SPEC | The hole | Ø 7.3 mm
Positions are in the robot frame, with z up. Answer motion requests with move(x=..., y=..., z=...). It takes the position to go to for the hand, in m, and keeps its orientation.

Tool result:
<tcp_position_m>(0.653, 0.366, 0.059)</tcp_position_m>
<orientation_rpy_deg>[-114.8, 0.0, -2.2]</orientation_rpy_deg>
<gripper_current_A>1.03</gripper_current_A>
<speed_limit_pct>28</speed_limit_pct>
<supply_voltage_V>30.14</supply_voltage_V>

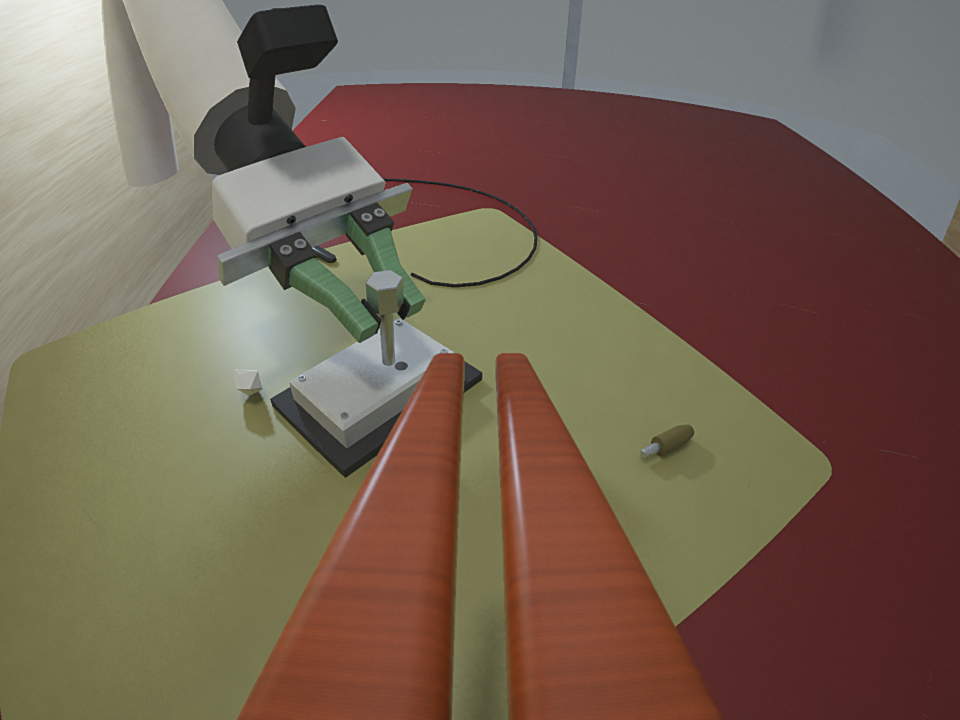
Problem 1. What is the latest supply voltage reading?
30.14 V
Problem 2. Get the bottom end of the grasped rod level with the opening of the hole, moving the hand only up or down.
move(x=0.653, y=0.366, z=0.051)
